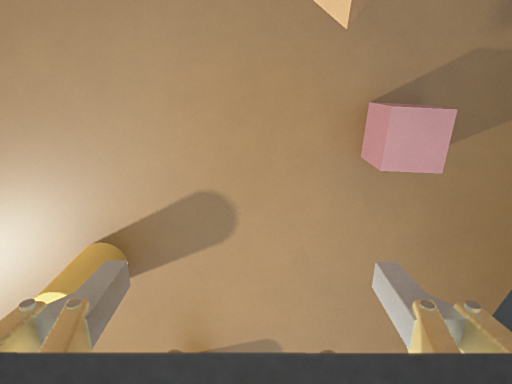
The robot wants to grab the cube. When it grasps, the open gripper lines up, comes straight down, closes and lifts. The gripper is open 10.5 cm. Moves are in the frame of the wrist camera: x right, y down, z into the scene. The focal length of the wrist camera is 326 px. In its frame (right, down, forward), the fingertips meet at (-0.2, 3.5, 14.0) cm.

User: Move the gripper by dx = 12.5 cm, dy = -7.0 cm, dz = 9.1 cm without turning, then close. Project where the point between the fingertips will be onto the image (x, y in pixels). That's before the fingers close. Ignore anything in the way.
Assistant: (429, 143)

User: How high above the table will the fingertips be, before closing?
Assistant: 2.1 cm

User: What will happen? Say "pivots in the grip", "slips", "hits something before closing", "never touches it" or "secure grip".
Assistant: secure grip

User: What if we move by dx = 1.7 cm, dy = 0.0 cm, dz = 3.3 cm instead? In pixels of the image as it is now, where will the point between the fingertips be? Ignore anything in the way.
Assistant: (284, 257)

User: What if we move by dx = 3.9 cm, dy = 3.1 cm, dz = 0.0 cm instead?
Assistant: (342, 347)

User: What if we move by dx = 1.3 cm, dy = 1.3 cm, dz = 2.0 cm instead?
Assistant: (278, 291)

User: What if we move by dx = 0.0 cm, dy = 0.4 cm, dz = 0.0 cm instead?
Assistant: (251, 284)

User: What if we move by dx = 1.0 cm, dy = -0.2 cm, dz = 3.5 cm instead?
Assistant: (270, 254)

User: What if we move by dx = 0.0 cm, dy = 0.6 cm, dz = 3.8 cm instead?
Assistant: (252, 268)

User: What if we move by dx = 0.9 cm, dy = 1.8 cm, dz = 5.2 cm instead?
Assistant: (268, 282)

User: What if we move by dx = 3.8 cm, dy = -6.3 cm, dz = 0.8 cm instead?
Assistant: (335, 131)
